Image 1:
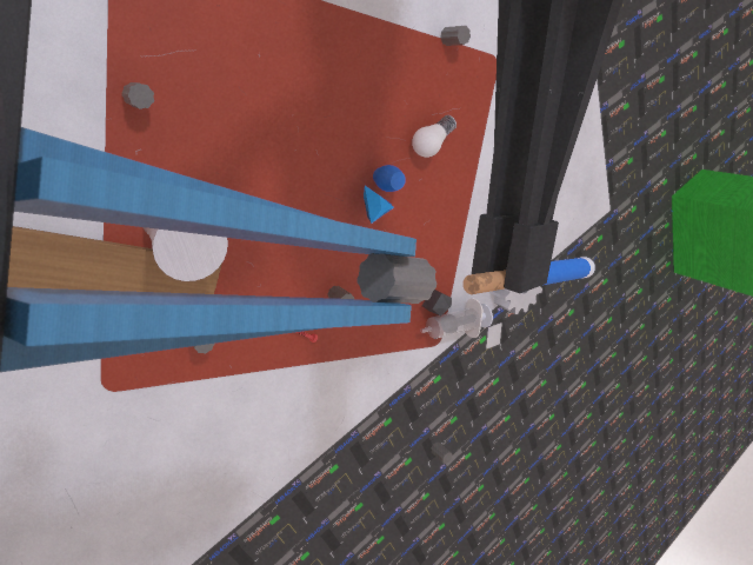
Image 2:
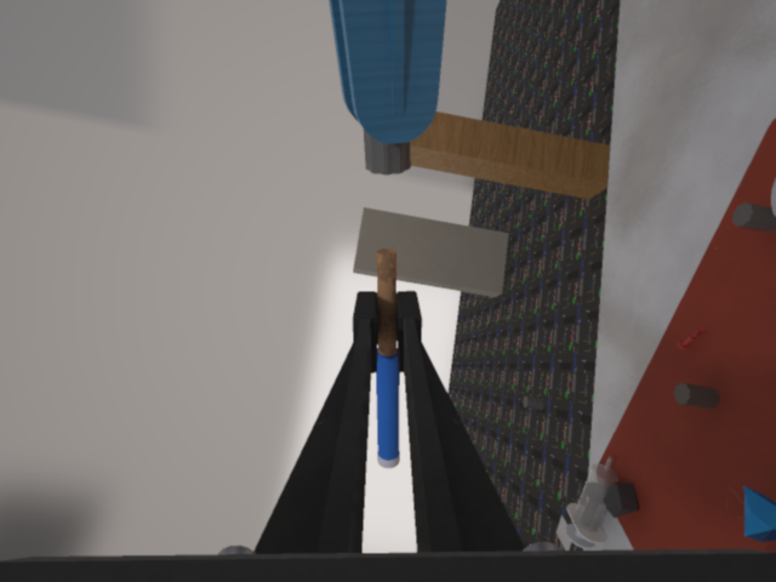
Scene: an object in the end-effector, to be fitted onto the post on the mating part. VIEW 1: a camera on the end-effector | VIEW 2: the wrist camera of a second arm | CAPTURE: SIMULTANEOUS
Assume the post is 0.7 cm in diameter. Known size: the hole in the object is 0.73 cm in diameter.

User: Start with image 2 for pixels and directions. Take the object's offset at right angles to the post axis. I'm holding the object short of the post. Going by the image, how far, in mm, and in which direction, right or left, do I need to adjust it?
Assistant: 0.8 mm, left

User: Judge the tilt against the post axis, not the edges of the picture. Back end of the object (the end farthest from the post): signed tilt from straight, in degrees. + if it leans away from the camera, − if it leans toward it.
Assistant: -8°

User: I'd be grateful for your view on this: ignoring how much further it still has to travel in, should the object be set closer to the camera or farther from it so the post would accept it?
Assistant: farther

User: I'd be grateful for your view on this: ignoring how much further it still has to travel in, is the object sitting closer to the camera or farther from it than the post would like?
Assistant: closer

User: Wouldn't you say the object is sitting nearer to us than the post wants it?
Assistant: Yes
